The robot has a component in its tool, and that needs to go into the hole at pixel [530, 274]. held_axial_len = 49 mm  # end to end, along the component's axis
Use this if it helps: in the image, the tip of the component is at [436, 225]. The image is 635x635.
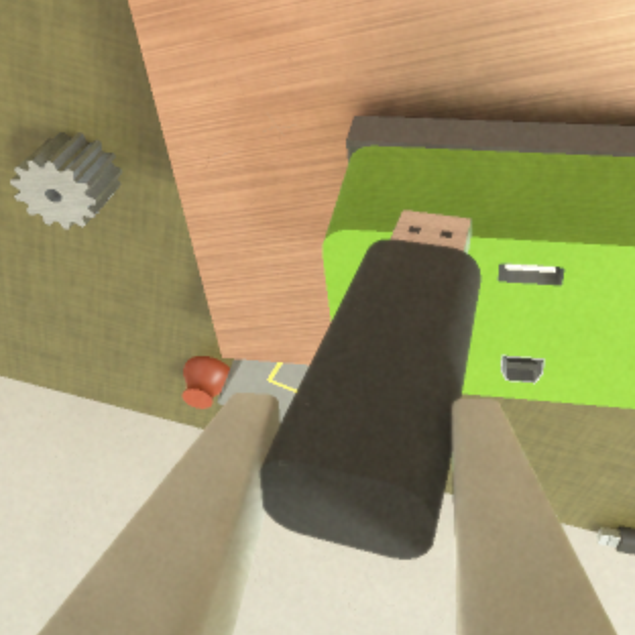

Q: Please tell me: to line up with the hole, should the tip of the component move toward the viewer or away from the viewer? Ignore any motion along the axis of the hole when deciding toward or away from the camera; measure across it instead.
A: Away
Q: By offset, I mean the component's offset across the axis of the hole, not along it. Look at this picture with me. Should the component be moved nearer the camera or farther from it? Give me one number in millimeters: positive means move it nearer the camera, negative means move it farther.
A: -19.5 mm
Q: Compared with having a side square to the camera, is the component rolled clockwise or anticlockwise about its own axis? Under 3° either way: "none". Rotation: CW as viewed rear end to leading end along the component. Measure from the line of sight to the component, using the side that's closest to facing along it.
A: Anticlockwise
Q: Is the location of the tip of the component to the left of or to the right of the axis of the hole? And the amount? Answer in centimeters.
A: Left, 1.70 cm
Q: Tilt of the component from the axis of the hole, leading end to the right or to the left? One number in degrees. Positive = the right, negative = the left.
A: 6
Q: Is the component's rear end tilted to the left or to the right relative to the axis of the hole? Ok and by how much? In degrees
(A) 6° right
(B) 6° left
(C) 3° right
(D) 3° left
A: B
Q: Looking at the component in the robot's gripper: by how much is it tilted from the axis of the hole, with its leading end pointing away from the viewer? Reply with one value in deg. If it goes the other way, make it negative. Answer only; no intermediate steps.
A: 12
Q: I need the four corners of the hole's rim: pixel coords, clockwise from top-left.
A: [498, 263], [564, 267], [562, 286], [497, 281]
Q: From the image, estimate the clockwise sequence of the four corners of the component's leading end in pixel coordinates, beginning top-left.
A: [402, 209], [471, 218], [470, 241], [402, 231]
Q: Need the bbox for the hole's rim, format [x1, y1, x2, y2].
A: [497, 263, 564, 286]
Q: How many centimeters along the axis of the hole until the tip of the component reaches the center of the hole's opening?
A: 0.75 cm
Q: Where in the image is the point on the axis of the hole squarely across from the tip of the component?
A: [534, 307]
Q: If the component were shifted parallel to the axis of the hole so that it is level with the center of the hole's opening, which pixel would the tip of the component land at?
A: [439, 195]
